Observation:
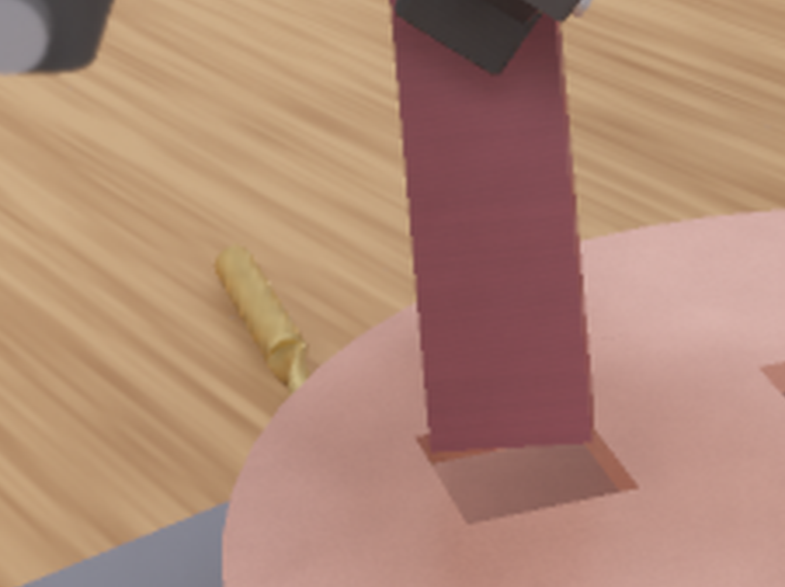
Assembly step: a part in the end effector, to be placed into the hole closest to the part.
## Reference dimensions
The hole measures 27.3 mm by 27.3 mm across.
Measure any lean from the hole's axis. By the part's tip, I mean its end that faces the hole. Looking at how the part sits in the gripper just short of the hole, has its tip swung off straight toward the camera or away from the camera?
Its tip has swung 18° toward the camera.
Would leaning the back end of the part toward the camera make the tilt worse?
No
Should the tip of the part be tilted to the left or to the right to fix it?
The tip should be tilted to the left.
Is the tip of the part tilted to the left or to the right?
The tip is tilted to the right.
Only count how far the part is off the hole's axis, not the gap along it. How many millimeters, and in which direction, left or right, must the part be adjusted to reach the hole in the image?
1.1 mm, right
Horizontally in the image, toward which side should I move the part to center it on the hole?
The right.
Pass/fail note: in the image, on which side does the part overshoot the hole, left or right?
Left
